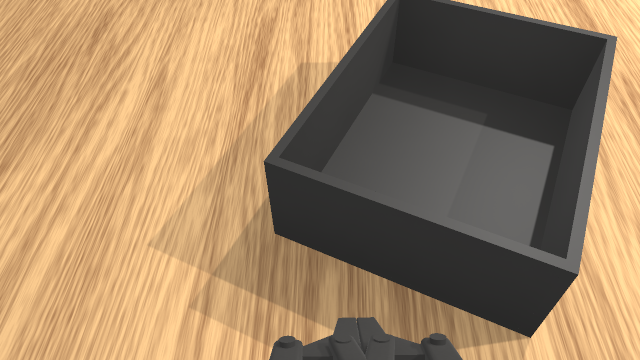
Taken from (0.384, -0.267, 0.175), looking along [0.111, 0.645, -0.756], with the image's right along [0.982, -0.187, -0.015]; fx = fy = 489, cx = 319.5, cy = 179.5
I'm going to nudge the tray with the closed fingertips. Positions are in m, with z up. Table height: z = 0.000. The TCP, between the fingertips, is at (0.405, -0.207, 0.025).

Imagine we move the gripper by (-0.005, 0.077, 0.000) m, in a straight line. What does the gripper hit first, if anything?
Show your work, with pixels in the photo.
Path of the gripper's tip: (356, 339) to (300, 166)
Height above the table: 0.025 m to 0.025 m
After 0.043 m, a finger hits the tray at (335, 212).
Answer: The tray
